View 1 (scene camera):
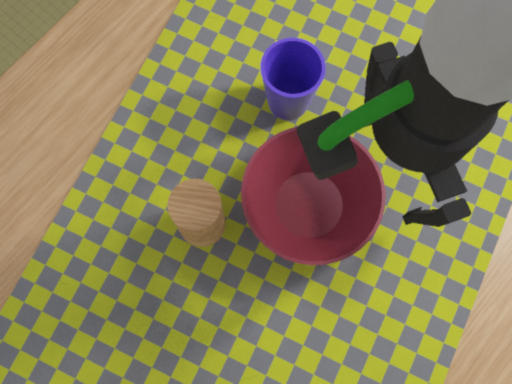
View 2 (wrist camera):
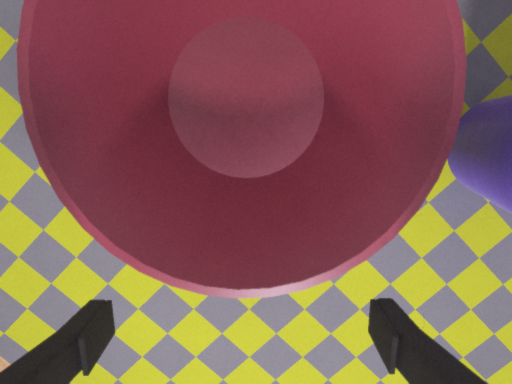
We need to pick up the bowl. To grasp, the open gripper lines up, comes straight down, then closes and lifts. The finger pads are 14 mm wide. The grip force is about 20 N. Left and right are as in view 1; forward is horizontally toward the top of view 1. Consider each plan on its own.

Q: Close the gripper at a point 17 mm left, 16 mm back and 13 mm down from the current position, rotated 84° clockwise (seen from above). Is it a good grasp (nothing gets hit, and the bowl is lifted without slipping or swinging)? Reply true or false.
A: false

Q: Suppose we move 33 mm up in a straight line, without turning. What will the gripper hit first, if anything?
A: Nothing

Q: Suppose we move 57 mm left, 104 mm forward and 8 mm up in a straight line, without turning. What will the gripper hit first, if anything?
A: The bowl

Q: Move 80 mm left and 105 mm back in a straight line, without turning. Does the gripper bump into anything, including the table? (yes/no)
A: yes
